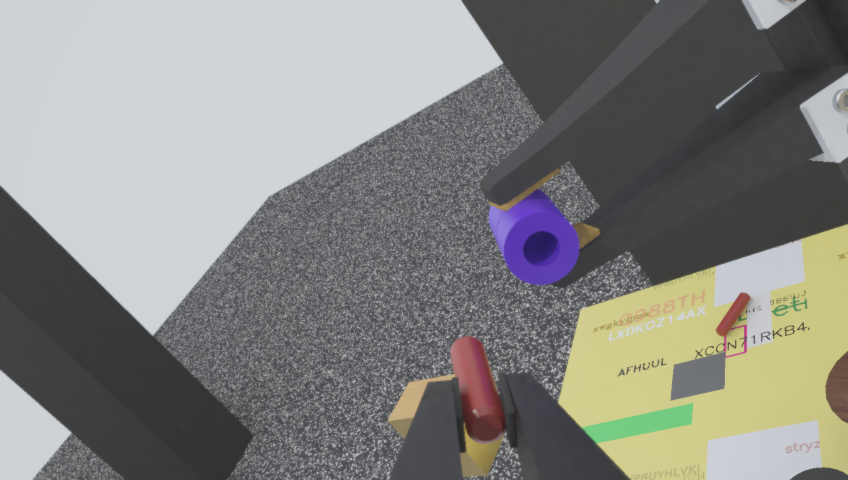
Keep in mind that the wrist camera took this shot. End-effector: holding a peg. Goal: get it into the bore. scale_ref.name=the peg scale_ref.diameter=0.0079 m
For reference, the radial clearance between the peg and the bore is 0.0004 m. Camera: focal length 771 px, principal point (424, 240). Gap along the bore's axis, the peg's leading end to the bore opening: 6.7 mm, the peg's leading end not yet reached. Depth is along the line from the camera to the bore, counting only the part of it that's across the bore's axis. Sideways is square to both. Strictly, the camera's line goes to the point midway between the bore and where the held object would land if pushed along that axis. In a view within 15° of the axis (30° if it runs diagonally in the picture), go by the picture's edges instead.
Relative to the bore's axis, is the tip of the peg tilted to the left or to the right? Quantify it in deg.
Left, 1.2 degrees
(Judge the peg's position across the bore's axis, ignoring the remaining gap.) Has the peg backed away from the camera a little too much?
Yes
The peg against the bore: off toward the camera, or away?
away
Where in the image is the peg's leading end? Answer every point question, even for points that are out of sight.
(467, 350)
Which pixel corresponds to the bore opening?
(541, 249)
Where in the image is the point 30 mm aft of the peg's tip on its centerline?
(483, 413)
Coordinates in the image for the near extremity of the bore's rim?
(535, 232)
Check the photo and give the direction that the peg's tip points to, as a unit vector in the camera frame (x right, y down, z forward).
[-0.05, -0.27, 0.96]
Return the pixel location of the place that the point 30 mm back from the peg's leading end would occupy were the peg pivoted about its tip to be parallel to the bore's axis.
(479, 414)
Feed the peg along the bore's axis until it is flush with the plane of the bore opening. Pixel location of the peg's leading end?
(464, 338)
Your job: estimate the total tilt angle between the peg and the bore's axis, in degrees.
1.2 degrees
